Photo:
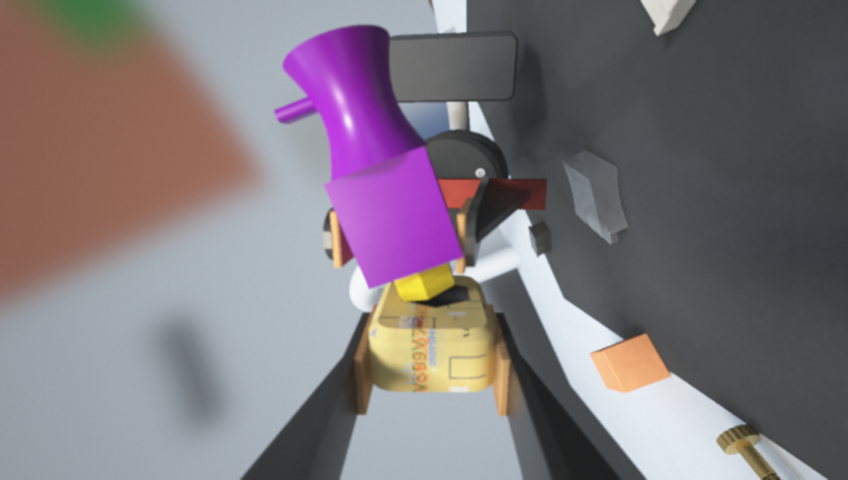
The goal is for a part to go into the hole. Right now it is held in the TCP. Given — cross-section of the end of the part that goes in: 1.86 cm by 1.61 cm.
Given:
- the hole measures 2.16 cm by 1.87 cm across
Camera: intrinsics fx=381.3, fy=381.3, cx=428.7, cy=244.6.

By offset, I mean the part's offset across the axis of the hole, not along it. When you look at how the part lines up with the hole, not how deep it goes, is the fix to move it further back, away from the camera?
Yes
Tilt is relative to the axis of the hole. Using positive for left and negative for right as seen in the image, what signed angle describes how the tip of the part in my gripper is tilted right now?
-19.6°
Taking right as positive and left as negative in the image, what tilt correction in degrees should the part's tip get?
-19.6°
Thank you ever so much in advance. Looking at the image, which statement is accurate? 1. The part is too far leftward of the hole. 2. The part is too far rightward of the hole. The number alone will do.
1
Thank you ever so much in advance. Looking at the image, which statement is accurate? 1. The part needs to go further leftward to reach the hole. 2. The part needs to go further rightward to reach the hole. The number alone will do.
2
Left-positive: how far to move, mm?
-2 mm
